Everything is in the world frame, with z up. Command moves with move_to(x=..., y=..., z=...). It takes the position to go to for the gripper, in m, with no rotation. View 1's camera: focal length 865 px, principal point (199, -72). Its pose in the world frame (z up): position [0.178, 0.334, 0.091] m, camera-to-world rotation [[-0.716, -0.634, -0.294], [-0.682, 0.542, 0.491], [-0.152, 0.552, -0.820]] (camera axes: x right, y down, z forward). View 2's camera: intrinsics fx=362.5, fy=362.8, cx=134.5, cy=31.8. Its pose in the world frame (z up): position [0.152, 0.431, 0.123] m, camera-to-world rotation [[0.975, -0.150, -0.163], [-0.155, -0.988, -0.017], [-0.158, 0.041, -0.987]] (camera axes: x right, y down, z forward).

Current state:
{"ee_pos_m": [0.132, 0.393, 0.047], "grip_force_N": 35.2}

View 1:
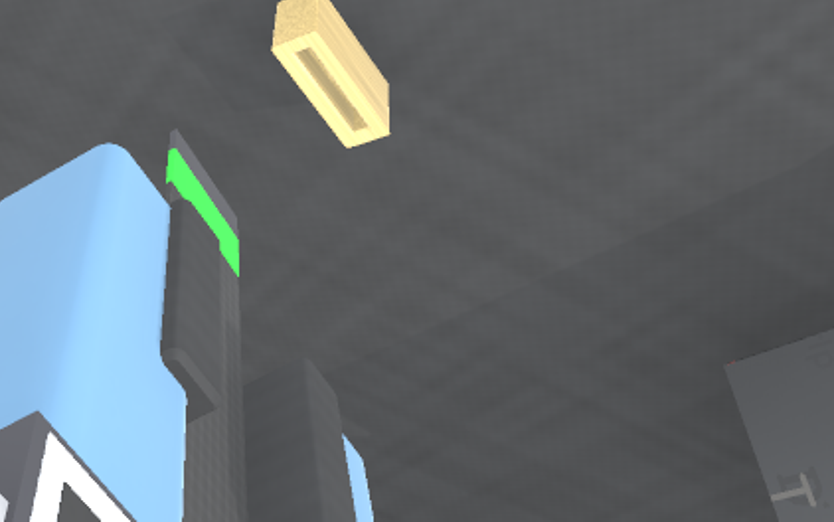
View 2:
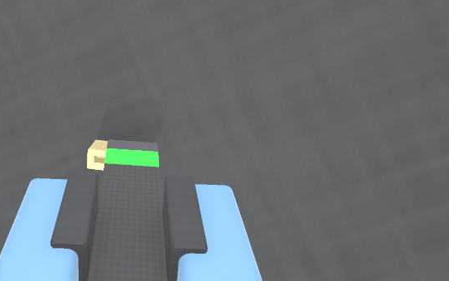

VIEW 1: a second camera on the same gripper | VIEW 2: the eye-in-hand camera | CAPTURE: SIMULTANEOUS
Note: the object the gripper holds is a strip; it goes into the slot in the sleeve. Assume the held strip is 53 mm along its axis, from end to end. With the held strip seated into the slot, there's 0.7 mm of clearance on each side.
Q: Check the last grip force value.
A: 35.2 N

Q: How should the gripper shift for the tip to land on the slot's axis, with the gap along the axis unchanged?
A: move_to(x=0.122, y=0.382, z=0.047)
